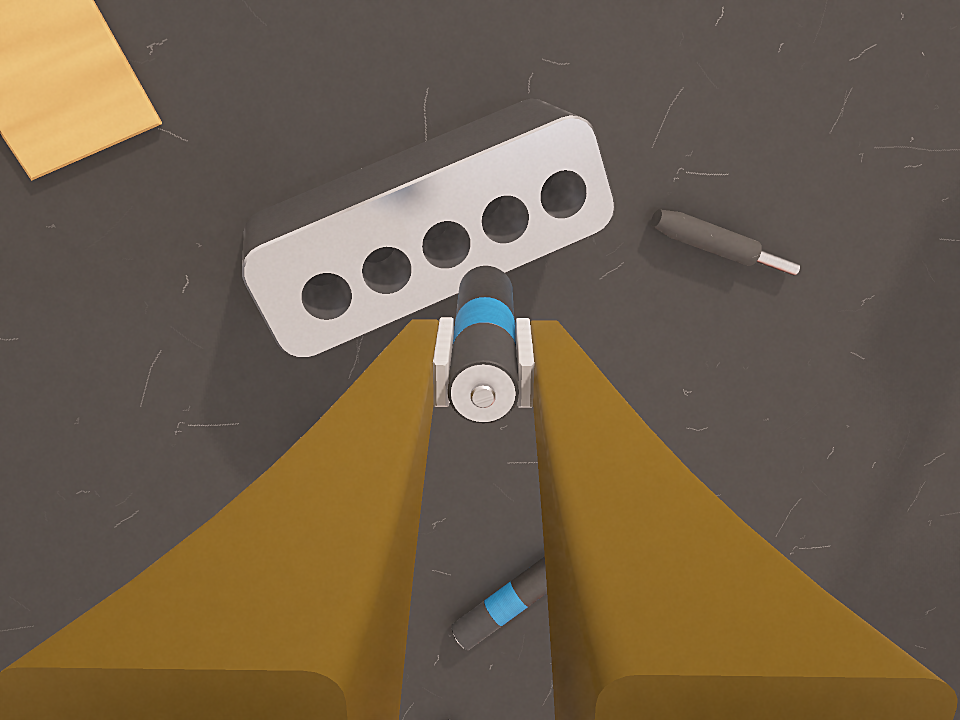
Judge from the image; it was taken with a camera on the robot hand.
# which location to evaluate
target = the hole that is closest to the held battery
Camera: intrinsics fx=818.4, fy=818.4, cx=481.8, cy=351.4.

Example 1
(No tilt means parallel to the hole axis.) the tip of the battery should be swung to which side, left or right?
left
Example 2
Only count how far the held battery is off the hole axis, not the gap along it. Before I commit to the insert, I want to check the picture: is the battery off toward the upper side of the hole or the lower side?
It's off toward the upper side in the picture.
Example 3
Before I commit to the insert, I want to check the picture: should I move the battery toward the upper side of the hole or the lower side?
Move it toward the lower side in the picture.
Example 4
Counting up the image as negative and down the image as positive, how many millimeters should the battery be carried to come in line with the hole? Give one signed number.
+3.4 mm
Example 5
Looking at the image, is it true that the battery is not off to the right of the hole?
Yes
